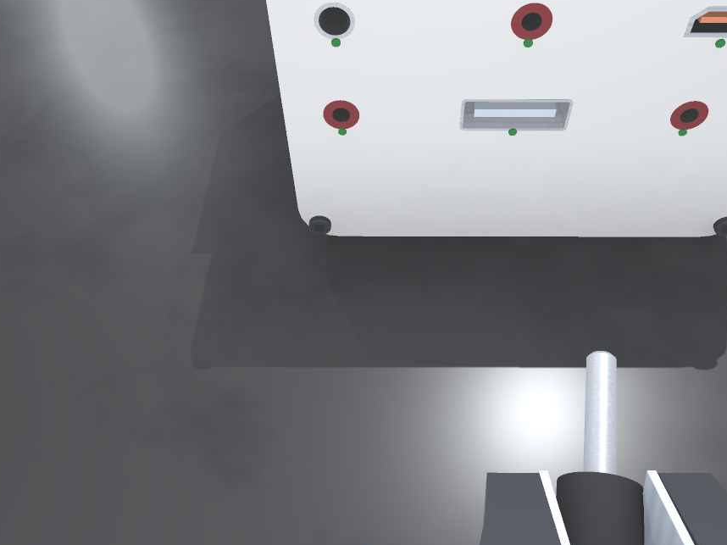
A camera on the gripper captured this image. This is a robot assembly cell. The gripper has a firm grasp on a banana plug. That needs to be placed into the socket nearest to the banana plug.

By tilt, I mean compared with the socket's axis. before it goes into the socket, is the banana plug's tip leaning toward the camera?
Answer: yes

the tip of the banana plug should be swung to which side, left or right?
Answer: left

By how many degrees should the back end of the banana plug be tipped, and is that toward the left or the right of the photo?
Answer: 12°, toward the right.

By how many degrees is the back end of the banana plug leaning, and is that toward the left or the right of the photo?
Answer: 12°, toward the left.

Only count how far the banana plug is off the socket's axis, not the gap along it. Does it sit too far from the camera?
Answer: Yes.

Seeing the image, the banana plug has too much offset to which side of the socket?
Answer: The left
